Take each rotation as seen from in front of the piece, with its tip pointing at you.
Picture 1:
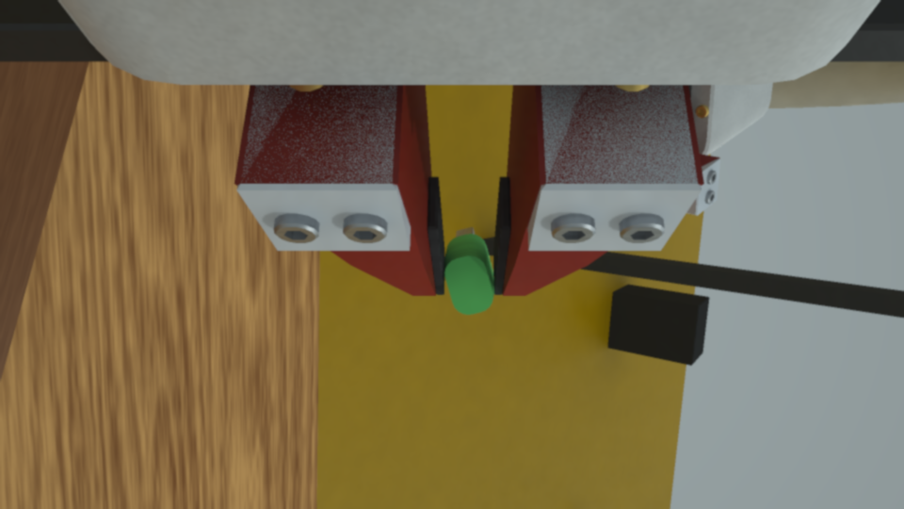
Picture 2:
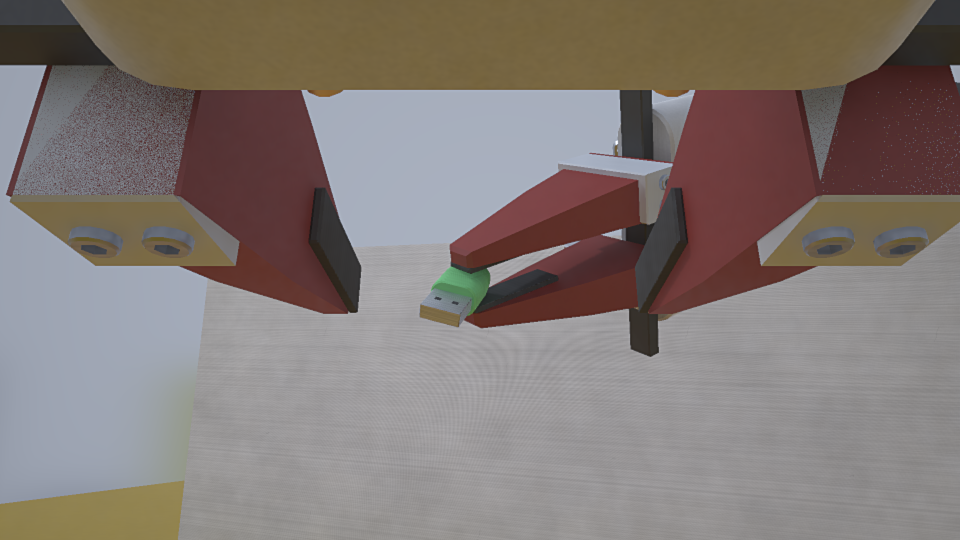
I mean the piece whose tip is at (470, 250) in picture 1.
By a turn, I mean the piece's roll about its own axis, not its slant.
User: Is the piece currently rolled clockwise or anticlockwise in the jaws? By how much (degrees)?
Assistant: Clockwise, 15.1 degrees
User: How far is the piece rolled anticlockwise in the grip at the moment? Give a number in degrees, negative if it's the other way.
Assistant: -15.1
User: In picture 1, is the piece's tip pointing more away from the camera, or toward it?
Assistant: Away
